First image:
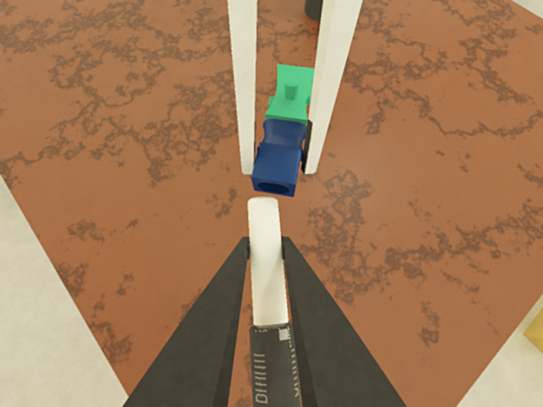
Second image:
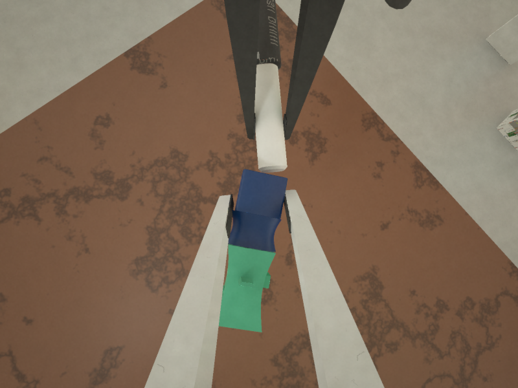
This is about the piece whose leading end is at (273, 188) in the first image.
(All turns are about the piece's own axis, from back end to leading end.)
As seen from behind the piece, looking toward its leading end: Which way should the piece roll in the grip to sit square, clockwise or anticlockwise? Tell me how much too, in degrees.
9° anticlockwise
